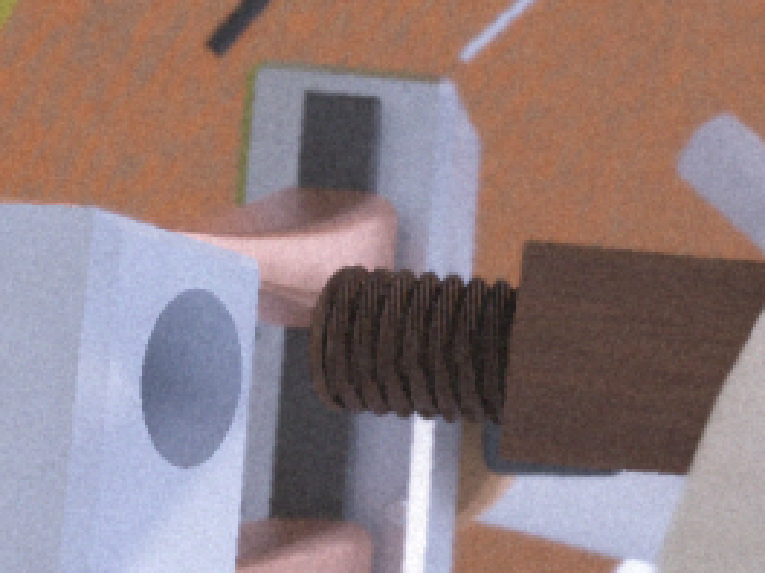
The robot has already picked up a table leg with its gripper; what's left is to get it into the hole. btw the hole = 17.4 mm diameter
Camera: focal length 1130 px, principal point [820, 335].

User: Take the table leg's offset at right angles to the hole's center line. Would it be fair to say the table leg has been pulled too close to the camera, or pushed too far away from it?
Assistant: pushed

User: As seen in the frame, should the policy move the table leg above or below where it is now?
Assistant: Below

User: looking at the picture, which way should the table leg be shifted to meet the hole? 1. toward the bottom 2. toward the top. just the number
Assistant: 1

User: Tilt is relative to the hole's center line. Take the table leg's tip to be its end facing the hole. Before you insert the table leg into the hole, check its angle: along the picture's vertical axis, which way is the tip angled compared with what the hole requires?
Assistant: Up

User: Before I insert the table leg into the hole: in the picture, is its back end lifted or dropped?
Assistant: Dropped
